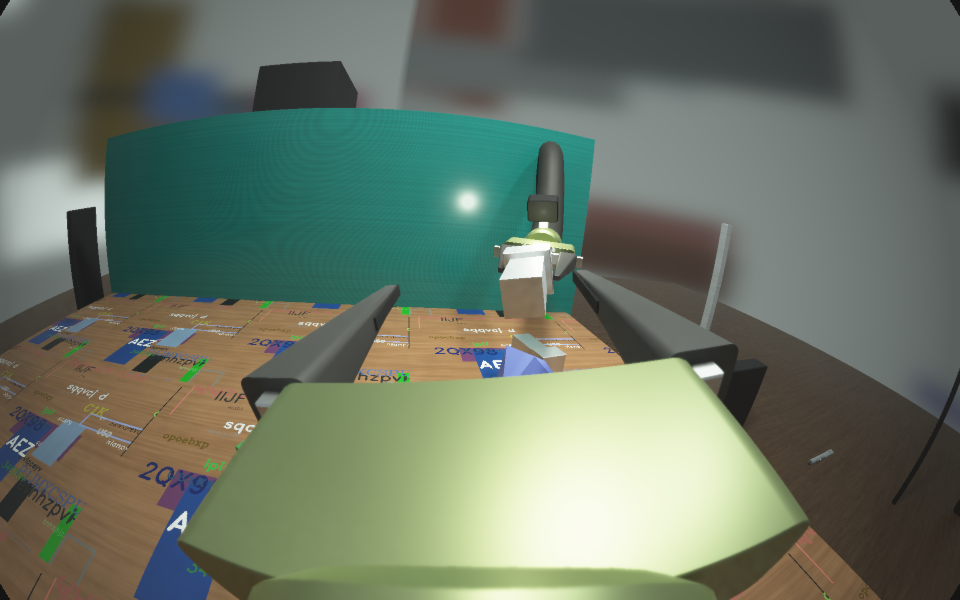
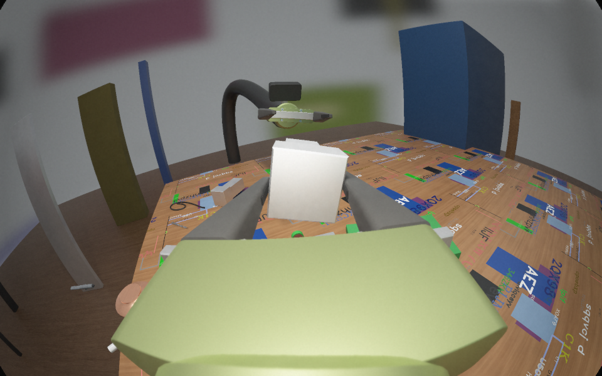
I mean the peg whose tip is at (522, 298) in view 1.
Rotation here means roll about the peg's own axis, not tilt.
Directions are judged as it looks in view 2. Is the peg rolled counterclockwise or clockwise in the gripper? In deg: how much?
12° clockwise
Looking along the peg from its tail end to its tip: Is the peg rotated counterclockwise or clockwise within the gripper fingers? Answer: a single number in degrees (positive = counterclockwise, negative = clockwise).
-12
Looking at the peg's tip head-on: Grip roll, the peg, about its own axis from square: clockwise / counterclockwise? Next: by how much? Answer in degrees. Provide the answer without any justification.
12° counterclockwise
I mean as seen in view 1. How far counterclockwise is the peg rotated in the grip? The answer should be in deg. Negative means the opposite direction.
12
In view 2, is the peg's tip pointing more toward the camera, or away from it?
away
